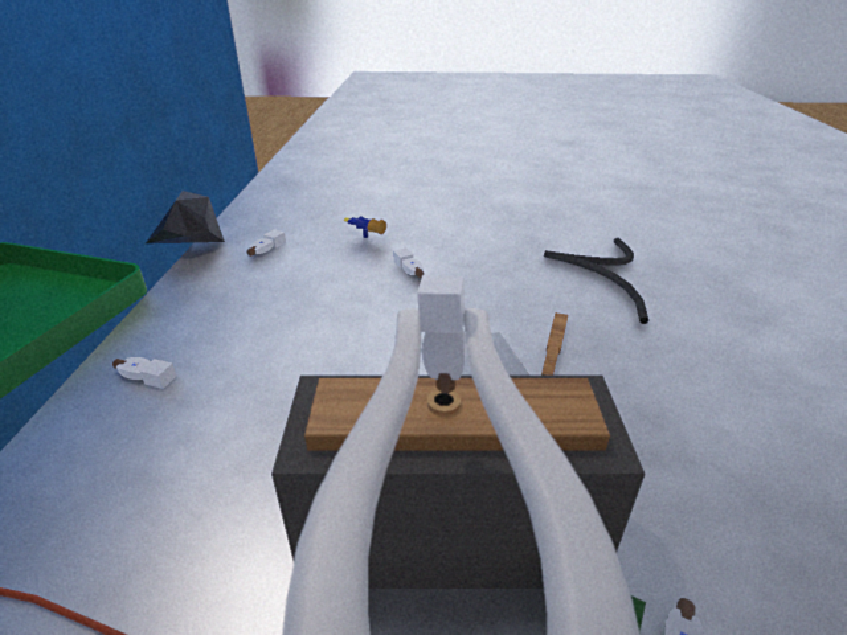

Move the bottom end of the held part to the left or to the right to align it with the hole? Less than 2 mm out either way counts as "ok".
ok
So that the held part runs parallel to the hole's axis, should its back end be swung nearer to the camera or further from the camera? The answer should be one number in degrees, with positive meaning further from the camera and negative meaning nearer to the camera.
-1.2
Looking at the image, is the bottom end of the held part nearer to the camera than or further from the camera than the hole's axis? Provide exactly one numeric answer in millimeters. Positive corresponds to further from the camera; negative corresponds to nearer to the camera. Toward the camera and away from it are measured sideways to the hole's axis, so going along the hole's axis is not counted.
-10.6
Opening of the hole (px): (443, 399)
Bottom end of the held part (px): (446, 387)
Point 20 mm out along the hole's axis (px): (445, 356)
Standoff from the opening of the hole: 15.3 mm
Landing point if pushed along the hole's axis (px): (445, 420)
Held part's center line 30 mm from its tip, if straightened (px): (448, 313)
